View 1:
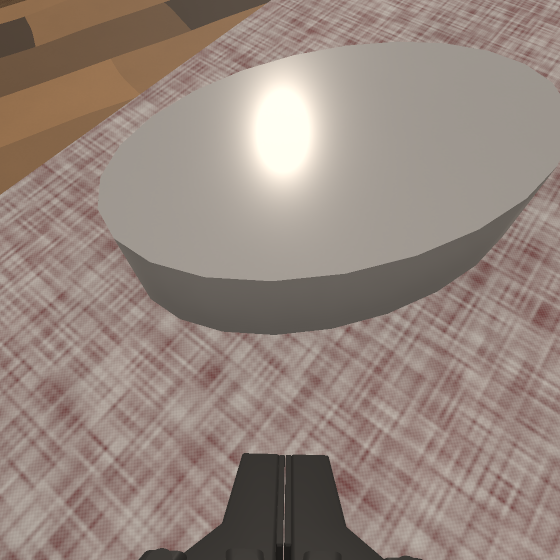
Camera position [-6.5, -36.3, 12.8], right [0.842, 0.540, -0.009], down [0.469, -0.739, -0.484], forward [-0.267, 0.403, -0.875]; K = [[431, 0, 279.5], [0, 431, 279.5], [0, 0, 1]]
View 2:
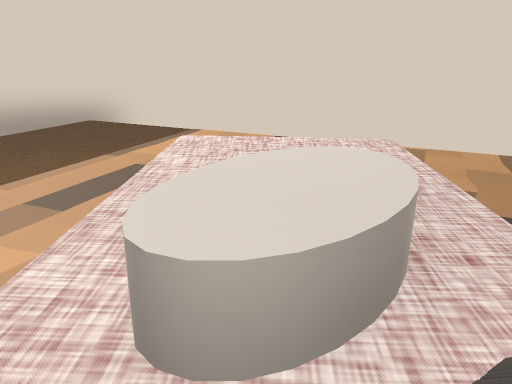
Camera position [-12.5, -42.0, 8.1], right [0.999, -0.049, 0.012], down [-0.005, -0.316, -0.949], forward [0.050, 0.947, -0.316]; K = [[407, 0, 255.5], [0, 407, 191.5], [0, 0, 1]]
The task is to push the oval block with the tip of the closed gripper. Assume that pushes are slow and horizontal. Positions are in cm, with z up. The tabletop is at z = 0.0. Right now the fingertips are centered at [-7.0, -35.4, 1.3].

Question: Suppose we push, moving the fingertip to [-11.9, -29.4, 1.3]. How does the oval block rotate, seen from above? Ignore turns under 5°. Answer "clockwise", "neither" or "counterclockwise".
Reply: clockwise

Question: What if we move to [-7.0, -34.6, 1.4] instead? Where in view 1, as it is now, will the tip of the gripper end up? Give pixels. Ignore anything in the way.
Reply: [303, 438]
